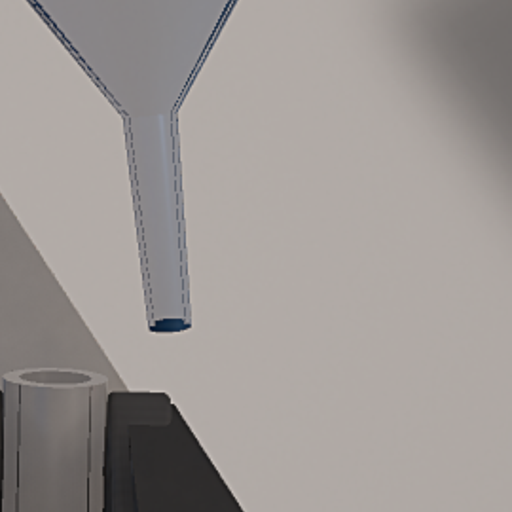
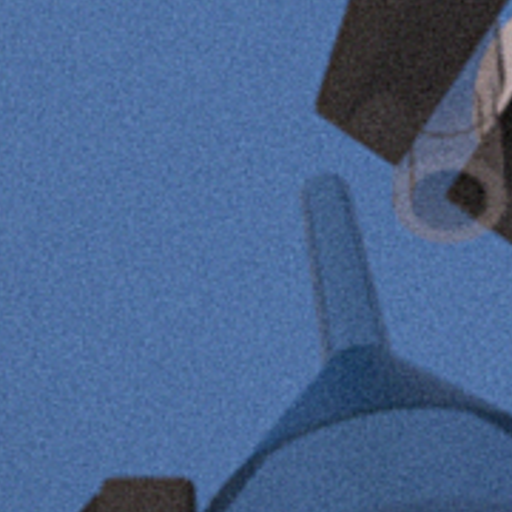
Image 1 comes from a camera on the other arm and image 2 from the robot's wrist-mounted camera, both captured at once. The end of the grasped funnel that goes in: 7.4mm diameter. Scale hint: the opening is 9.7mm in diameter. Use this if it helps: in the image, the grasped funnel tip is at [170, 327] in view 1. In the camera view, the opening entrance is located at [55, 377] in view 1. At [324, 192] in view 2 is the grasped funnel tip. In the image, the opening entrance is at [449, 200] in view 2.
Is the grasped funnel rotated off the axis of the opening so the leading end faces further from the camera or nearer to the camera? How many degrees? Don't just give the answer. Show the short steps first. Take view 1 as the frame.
If it were straight, the grasped funnel would be seen about 83° from end-on
It's seen about 77° from end-on
Its tail end leans 83 - 77 = 6° nearer to the camera, so its leading end points further from the camera
So: 6° further
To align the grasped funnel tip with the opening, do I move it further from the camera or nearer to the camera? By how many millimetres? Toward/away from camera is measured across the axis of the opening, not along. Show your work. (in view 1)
View 1: leading end at [170, 327], opening at [55, 377]
View 2: leading end at [324, 192], opening at [449, 200]
Let g be the gap along the axis, d the offset away from view 1's camera, and s the offset to the right in view 1
s ≈ 15.4 mm
In view 1 it looks 7.2 mm out along the axis: 0.98 g + 0.18 d - 0.01 s = 7.2
In view 2 it looks -14.7 mm across the axis (right is positive): -0.73 d - 0.69 s = -14.7
Solving: g = 6.5 mm, d = 5.6 mm
So: 5.6 mm nearer
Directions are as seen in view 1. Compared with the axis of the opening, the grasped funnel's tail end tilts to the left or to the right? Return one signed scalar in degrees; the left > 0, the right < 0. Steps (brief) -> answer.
Leading end at [170, 327]
30 mm back along its center line: [149, 111]
If it were straight, that would be at [174, 110]
The difference has a component of 26.4 px to the left
At about 7.35 px/mm, that's 26.4 / 7.35 = 3.6 mm
Its tail end leans asin(3.6 / 30) = 7° that way, so its leading end points to the right
So: 7
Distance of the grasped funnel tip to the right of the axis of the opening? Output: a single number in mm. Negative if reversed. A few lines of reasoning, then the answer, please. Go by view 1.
Leading end at [170, 327], opening at [55, 377]
Gap along the axis ≈ 6.5 mm
Pushed straight in, it lands at [168, 374]
Its miss has a component of 113.3 px to the right
Scale that way ≈ 7.37 px/mm
Offset = 113.3 / 7.37 = 15.4 mm
So: 15.4
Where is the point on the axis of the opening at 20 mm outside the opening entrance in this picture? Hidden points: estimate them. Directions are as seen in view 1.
[58, 228]
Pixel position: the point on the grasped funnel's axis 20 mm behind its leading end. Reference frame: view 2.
[347, 307]
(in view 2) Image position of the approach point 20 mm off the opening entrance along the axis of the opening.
[454, 310]
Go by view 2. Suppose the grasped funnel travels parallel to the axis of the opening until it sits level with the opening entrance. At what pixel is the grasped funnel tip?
[326, 159]
